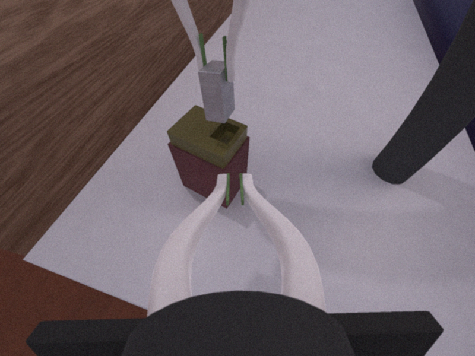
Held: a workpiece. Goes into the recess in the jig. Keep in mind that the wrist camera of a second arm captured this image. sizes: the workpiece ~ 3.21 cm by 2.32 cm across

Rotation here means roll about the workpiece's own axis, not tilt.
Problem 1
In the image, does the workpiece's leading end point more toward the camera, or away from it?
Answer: Away
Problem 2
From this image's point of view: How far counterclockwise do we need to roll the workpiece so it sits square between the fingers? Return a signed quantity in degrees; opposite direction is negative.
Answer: -10
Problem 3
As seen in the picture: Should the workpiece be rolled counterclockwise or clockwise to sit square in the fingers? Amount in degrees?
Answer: Clockwise, 10 degrees
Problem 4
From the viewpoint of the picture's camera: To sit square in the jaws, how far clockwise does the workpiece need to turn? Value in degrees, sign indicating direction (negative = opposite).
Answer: 10
